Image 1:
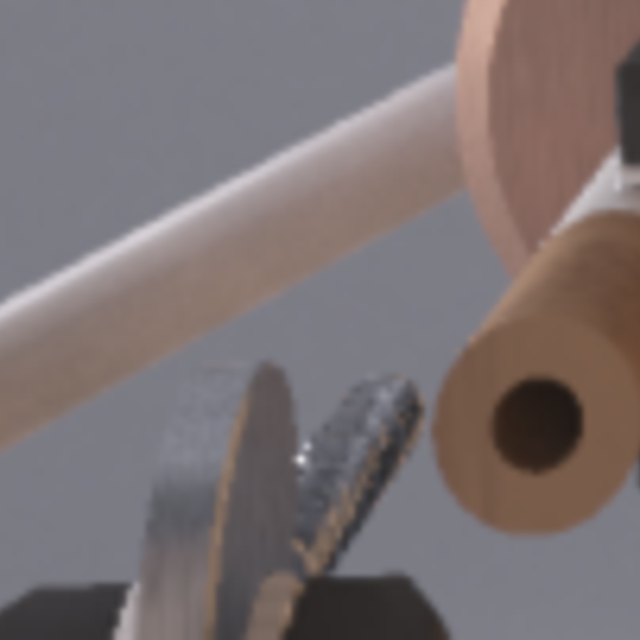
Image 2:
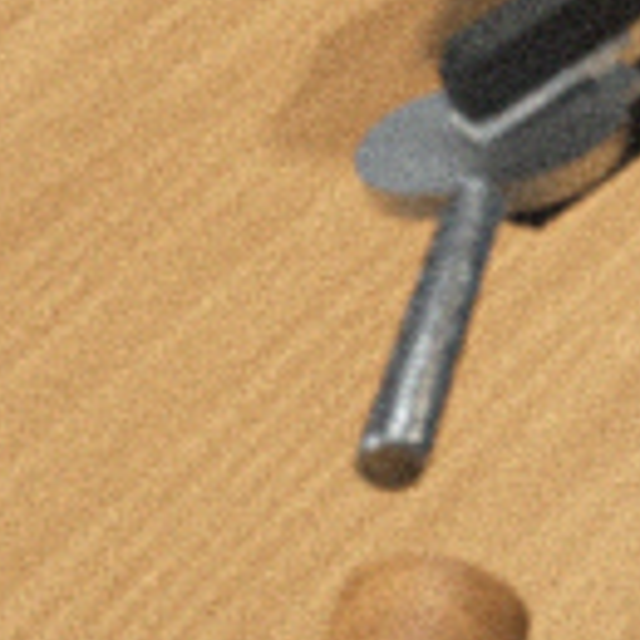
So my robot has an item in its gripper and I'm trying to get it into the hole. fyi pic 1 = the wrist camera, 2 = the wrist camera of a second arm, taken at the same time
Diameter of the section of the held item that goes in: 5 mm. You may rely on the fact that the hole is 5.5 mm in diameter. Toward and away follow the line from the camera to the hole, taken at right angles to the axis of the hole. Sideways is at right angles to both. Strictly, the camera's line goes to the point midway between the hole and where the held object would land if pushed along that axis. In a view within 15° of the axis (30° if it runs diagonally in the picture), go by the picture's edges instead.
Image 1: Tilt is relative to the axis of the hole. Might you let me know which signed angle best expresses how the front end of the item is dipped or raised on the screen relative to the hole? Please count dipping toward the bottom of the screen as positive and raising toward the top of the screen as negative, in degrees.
+5°

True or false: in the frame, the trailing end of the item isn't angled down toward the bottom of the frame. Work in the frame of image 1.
True

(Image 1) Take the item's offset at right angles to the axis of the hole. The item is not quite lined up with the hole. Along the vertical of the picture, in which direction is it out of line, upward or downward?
Upward

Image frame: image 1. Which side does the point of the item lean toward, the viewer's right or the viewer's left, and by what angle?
The viewer's left, 5°

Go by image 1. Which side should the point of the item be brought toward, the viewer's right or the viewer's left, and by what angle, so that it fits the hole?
The viewer's right, 5°

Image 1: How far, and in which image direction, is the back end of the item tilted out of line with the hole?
5° to the right

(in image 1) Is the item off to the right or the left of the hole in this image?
The left
